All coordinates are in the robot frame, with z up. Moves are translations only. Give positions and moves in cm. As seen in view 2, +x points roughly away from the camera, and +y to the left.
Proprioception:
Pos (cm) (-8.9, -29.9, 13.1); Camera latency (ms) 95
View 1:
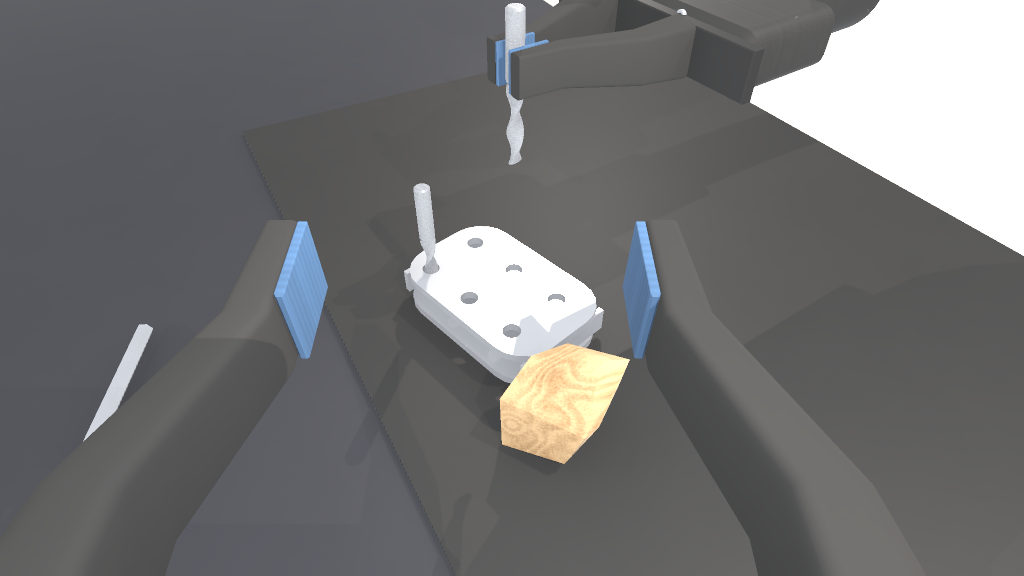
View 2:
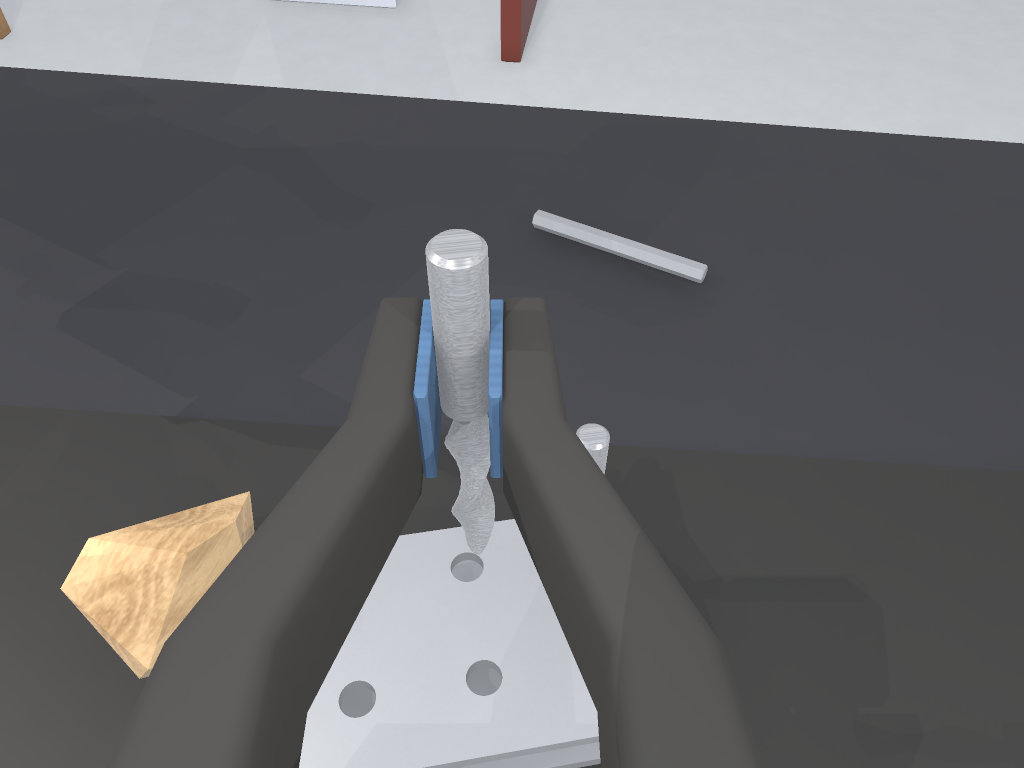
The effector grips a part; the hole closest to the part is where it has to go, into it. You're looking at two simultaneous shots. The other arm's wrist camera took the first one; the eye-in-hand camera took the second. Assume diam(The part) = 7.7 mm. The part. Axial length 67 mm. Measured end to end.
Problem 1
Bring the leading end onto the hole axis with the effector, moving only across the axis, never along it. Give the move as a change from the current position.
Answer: (0.0, 0.0, 0.0)
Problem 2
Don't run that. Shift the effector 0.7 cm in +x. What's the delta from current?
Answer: (0.7, 0.0, 0.0)
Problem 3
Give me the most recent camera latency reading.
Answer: 95 ms
